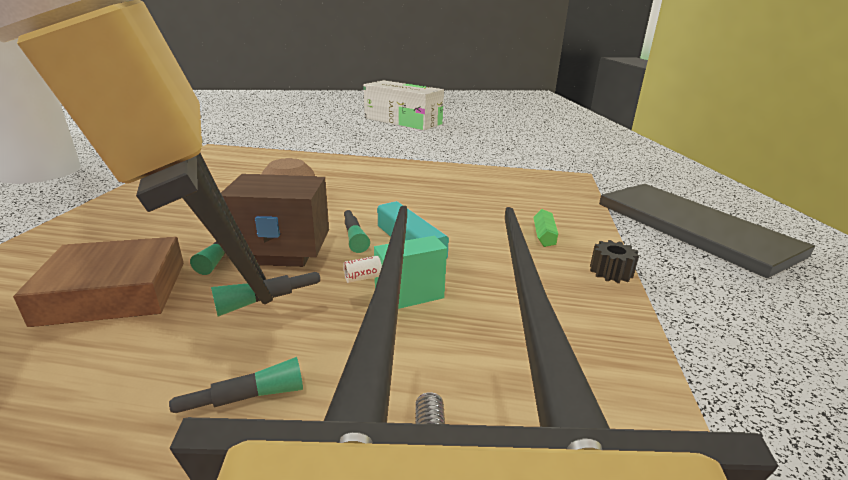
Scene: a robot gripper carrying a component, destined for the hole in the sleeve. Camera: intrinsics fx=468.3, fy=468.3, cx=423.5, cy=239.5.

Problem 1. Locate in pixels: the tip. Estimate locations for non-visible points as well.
(319, 276)

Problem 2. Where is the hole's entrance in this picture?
(346, 272)

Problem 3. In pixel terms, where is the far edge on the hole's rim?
(344, 272)

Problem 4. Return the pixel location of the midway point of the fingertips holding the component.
(266, 295)

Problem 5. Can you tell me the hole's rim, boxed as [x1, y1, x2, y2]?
[344, 266, 347, 278]

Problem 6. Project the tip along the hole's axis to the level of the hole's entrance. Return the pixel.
(345, 271)

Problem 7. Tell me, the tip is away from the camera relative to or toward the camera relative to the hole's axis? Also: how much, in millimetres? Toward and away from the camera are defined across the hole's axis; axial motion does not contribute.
Can't tell exactly from this view: probably between 1 mm toward and 9 mm away. I'd look again from closer, or from another side.

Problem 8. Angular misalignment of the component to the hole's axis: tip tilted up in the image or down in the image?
Up

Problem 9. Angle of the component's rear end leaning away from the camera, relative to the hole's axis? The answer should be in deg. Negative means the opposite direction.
-4
